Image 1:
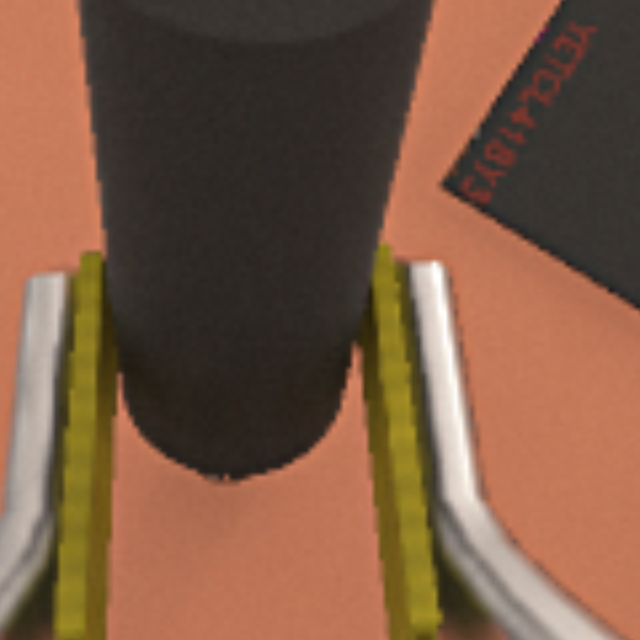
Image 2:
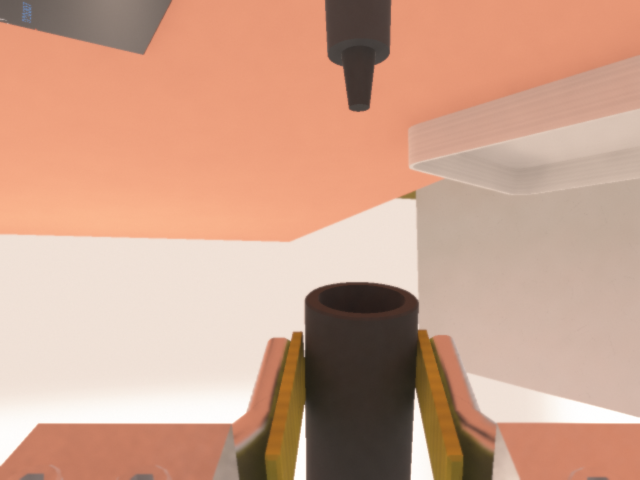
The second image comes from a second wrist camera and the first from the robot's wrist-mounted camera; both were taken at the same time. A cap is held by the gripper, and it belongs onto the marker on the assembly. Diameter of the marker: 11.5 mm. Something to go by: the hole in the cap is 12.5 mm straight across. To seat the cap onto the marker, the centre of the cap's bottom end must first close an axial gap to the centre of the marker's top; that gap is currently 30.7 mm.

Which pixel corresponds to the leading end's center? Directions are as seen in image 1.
(232, 374)

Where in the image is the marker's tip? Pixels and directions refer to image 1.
(227, 357)

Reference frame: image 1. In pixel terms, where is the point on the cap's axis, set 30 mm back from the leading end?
(248, 105)

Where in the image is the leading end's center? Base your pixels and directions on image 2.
(361, 297)

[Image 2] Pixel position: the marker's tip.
(359, 108)

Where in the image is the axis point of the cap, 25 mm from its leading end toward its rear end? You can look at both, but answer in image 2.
(358, 452)

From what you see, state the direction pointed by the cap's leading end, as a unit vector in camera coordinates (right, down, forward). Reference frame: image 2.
[0.00, -0.98, -0.21]

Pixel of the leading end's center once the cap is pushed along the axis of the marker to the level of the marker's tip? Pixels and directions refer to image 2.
(359, 91)

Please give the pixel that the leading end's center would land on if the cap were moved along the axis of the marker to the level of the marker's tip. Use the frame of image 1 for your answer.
(230, 426)

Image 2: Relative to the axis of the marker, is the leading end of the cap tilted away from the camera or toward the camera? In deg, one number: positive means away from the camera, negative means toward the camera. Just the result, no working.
-18.1

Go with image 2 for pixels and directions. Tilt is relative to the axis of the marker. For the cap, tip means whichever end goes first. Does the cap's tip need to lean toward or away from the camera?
It needs to lean away from the camera.

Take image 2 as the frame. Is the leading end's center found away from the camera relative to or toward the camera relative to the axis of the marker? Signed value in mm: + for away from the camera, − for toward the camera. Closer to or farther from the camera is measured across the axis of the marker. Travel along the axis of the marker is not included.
-6.8

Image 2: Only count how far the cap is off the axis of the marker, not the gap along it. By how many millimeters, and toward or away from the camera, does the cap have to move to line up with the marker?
6.8 mm away from the camera.

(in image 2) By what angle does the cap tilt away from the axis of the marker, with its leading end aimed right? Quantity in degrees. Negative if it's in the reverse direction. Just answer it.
1.8

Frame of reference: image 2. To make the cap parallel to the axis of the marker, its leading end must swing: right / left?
Left

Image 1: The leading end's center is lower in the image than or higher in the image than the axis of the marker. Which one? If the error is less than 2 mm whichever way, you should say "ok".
Lower

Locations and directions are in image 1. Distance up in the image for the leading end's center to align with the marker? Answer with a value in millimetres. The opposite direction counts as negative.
6.8

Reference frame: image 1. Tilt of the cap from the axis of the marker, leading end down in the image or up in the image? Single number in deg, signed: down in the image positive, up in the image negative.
18.1

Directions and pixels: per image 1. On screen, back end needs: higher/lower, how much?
Lower, 18.1°
